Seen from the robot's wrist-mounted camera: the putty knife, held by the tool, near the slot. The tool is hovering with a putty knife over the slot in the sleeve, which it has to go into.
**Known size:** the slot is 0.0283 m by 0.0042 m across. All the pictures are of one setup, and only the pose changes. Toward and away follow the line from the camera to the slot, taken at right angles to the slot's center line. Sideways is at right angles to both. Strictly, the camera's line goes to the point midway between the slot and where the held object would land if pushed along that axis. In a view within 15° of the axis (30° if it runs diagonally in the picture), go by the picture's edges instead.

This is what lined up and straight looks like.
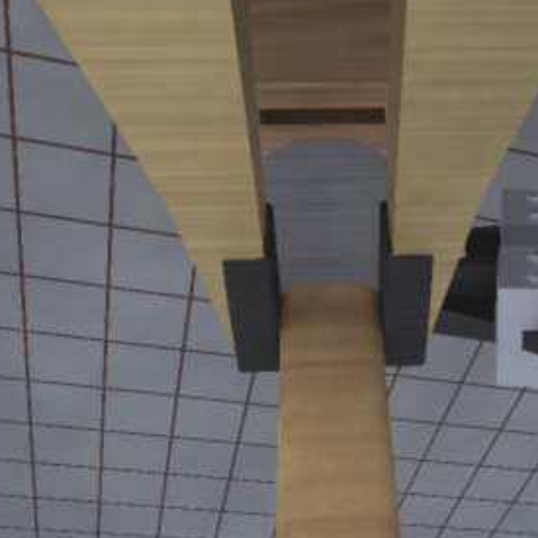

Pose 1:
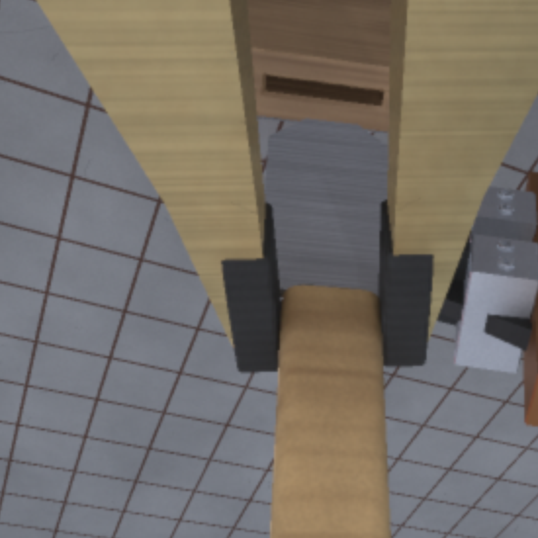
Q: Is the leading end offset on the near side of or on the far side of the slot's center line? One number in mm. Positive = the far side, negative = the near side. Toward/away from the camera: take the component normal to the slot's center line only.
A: -6
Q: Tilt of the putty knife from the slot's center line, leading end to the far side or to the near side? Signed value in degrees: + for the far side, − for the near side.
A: -5
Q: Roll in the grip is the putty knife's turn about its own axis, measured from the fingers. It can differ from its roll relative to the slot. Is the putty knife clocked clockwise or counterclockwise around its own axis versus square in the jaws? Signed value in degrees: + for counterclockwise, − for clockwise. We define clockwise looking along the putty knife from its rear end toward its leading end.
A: -8
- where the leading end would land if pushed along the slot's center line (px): [329, 70]
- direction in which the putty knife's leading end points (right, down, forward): [-0.05, -0.78, 0.62]

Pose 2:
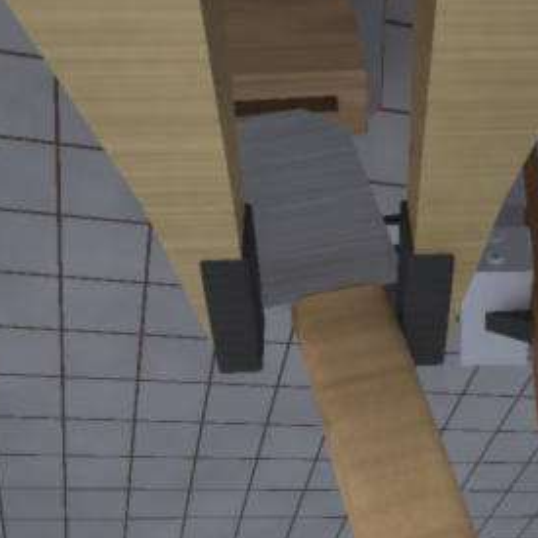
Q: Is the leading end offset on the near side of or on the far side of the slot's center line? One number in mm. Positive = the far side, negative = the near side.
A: -7
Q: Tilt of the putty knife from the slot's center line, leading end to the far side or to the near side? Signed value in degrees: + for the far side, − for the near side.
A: -6
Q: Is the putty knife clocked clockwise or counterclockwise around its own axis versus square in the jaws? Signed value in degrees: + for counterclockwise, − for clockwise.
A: -1
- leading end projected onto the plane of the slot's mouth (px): [273, 83]
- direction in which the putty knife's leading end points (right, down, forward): [-0.29, -0.80, 0.53]

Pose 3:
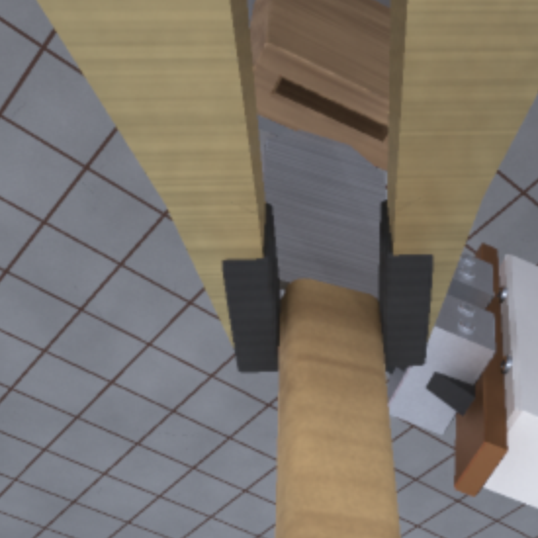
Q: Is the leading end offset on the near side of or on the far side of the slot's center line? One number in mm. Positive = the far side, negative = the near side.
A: -2
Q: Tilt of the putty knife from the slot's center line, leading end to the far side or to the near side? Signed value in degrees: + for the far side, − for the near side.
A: -2
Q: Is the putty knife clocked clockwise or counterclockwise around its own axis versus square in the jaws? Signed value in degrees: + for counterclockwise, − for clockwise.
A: -21
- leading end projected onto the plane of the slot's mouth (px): [325, 106]
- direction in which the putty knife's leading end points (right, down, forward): [-0.08, -0.73, 0.68]

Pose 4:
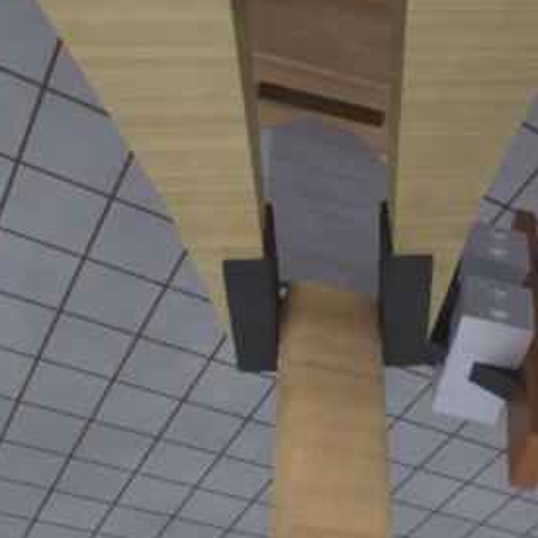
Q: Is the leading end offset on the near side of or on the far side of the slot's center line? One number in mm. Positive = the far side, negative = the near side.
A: +2
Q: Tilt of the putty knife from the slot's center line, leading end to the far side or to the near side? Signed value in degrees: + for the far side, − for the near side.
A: -4
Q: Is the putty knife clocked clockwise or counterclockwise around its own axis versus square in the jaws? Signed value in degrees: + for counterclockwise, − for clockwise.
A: -22
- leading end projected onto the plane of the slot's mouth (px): [329, 115]
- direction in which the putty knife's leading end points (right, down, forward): [-0.06, -0.77, 0.63]

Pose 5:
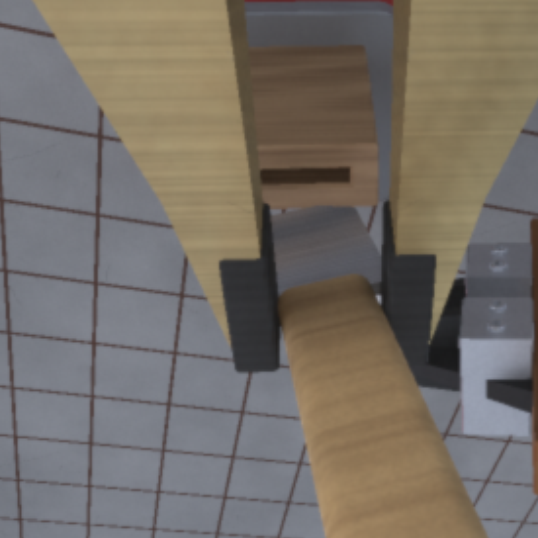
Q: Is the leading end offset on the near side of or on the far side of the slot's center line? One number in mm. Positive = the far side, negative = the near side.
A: +5
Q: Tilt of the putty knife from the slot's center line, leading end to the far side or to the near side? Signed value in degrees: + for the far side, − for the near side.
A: +16
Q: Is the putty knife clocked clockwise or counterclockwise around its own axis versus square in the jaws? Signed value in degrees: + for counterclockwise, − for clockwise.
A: +9
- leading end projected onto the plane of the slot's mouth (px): [295, 196]
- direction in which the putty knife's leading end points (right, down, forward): [-0.22, -0.45, 0.87]

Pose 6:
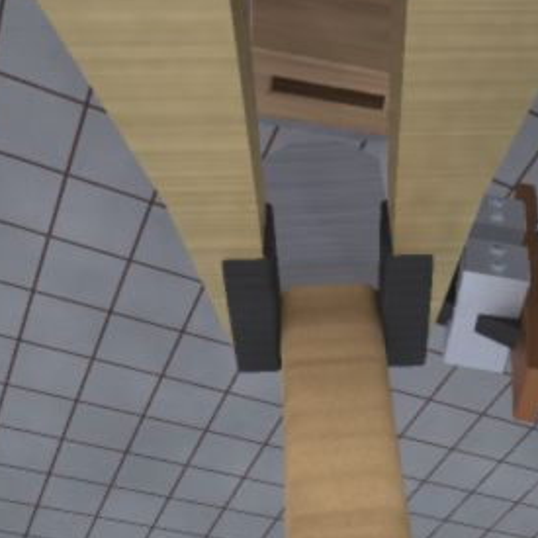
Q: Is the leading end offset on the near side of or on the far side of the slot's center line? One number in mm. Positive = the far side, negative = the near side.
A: -4
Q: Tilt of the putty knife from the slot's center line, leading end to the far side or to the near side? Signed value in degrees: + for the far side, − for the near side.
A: 0
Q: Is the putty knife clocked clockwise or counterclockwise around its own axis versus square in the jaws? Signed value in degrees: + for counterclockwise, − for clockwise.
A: 0
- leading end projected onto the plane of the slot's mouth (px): [314, 80]
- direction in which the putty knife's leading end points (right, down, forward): [-0.12, -0.71, 0.69]

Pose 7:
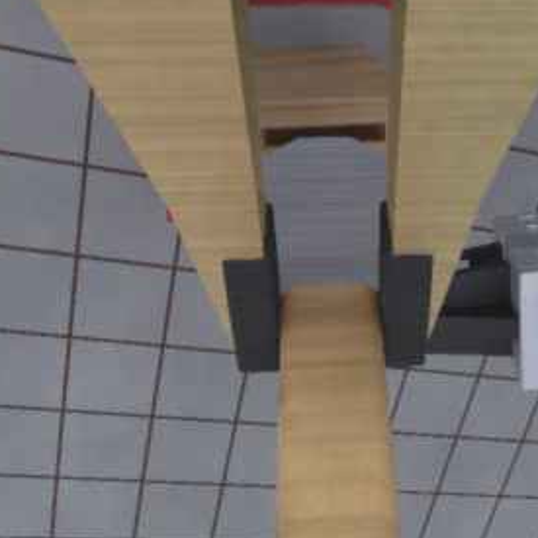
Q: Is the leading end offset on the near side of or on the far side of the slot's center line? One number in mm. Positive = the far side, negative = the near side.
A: -3
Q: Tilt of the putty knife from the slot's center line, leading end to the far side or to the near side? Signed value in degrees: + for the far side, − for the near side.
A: -10
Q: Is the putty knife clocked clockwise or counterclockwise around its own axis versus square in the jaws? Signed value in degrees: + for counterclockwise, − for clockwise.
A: 0
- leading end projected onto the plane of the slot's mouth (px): [317, 126]
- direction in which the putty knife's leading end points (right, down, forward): [-0.08, -0.73, 0.68]
